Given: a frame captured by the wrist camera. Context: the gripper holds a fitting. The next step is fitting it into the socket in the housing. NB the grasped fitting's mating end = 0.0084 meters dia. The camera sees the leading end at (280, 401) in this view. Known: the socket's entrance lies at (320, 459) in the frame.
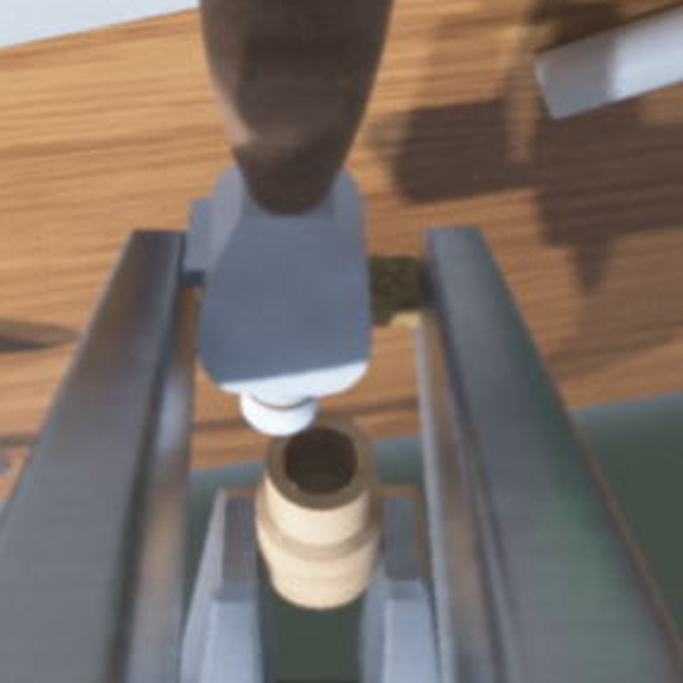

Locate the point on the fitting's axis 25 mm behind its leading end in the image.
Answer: (285, 252)

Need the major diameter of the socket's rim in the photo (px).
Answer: 75 px

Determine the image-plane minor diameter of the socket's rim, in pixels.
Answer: 68 px

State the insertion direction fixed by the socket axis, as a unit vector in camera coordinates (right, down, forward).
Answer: [0.01, 0.72, 0.69]

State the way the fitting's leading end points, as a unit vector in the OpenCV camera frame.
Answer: [-0.04, 0.72, 0.69]

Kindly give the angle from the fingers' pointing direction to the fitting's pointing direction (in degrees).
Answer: 90°

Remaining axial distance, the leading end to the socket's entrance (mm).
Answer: 12.0 mm

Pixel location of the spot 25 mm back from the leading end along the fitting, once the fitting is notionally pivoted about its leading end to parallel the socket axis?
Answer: (273, 252)

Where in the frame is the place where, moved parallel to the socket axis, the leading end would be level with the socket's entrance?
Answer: (282, 458)

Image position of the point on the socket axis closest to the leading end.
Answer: (320, 402)

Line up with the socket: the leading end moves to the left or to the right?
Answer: Right

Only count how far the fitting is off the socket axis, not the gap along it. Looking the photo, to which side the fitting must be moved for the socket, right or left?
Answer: Right

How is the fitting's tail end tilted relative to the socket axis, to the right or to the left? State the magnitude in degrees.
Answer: Right, 3°

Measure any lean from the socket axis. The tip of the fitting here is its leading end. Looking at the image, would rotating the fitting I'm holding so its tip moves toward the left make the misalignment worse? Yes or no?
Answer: Yes
